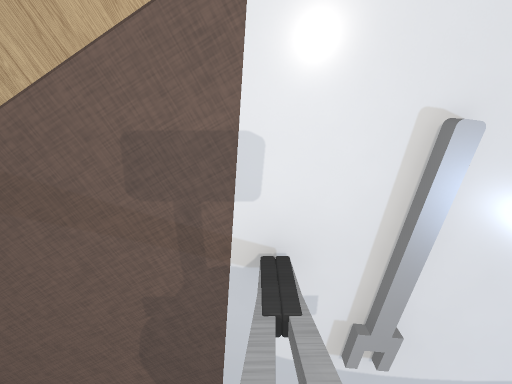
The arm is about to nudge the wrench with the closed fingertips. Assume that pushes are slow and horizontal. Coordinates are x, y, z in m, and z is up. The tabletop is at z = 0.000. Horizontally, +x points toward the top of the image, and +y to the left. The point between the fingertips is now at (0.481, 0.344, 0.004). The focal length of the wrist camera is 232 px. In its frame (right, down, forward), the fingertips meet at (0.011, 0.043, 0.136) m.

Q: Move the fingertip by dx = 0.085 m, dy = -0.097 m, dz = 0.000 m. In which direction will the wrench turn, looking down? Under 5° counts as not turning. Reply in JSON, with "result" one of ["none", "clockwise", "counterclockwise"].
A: {"result": "clockwise"}

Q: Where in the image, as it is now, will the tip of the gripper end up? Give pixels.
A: (491, 112)
